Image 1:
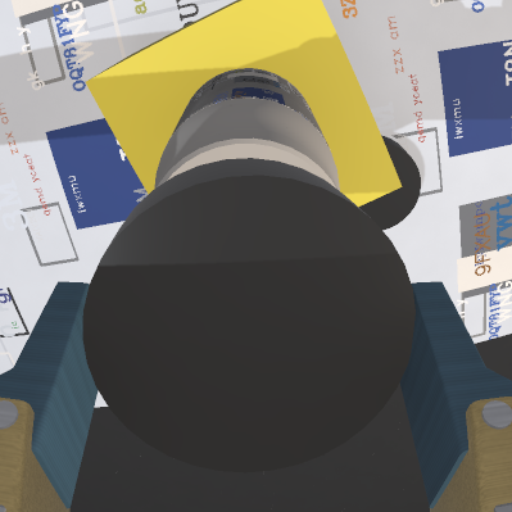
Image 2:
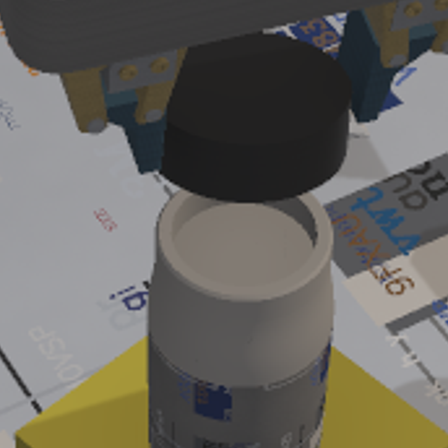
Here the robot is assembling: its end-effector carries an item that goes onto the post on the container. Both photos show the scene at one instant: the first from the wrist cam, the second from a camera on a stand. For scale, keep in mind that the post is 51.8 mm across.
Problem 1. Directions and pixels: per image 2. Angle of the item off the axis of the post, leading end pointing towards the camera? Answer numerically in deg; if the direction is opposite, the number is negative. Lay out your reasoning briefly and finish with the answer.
If it were straight, the item would be seen about 46° from end-on
It's seen about 56° from end-on
Its tail end leans 56 - 46 = 10° away from the camera, so its leading end points towards the camera
Answer: 10
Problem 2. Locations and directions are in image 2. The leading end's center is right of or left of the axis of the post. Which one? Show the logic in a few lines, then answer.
Leading end at (245, 144), post at (244, 231)
Gap along the axis ≈ 32.8 mm
Pushed straight on, it lands at (241, 225)
Its miss has a component of 3.0 px left
Scale that way ≈ 3.45 px/mm
Offset = 3.0 / 3.45 = 0.9 mm
Answer: left
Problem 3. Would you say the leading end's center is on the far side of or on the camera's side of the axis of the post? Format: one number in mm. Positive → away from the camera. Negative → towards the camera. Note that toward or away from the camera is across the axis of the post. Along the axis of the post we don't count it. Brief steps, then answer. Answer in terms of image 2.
Image 2: leading end at (245, 144), post at (244, 231)
Image 1: leading end at (245, 300), post at (246, 238)
Let g be the gap along the axis, d the offset away from image 2's camera, and s the offset to the right in image 2
s ≈ -0.9 mm
In image 2 it looks 24.0 mm out along the axis: 0.68 g + 0.73 d = 24.0
In image 1 it looks 12.3 mm out along the axis: 0.44 g - 0.84 d + 0.31 s = 12.3
Solving: g = 32.9 mm, d = 2.2 mm
Answer: 2.2
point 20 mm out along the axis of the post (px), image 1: (245, 278)
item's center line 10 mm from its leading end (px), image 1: (248, 321)
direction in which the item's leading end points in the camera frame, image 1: [-0.07, -0.16, 0.98]
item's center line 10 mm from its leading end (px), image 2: (246, 113)
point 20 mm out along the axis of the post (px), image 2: (246, 182)
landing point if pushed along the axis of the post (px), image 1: (246, 229)
